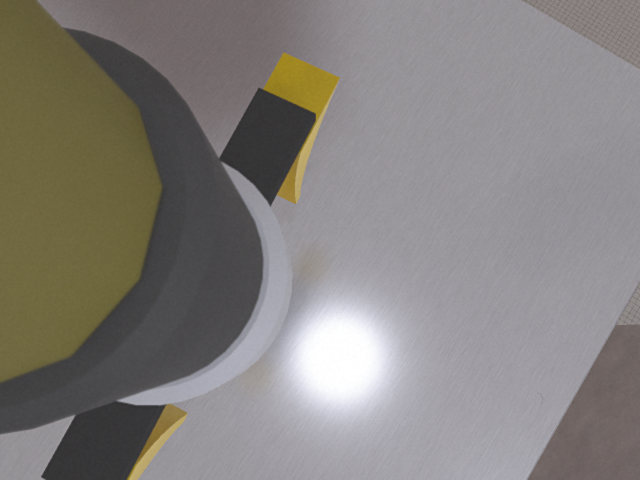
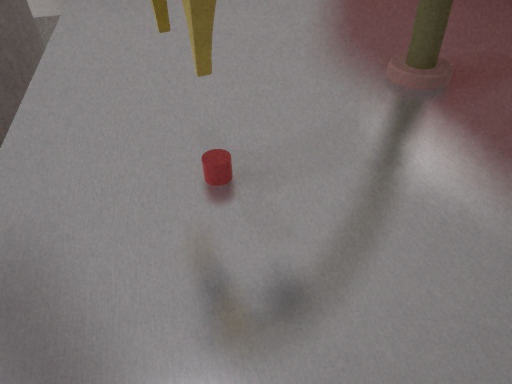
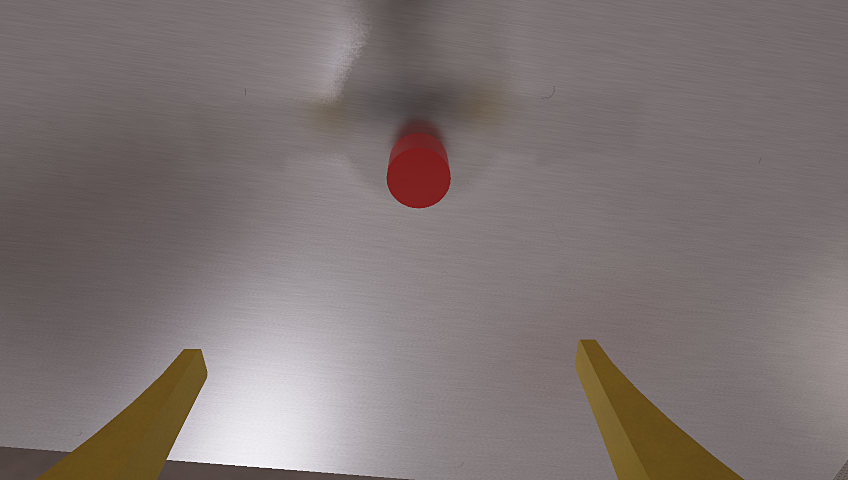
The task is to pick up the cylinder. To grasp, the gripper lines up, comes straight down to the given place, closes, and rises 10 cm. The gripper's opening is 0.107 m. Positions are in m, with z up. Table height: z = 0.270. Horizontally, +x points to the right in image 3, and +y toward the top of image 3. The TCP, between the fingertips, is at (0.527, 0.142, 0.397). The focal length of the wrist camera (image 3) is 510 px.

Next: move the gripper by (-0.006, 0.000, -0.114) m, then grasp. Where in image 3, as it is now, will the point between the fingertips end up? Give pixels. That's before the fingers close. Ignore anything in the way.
(388, 201)

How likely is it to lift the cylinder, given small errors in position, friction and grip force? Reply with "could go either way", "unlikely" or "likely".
unlikely

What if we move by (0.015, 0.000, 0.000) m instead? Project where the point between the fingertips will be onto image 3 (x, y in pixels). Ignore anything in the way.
(442, 356)

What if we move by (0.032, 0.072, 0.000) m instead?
(526, 103)
